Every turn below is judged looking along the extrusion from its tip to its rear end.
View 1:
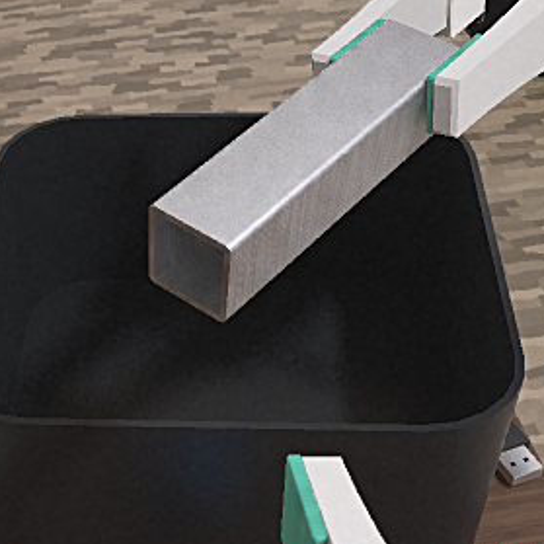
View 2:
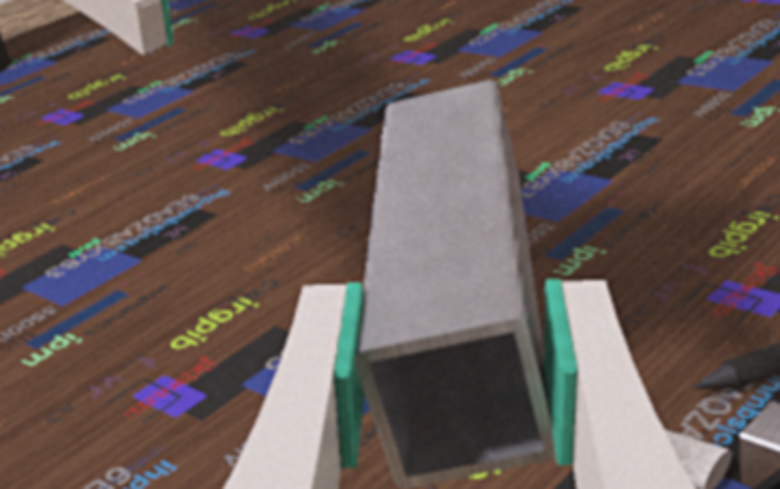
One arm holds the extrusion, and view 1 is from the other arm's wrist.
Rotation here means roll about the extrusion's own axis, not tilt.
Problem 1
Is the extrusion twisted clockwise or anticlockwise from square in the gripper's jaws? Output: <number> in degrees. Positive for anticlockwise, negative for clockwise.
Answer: -13
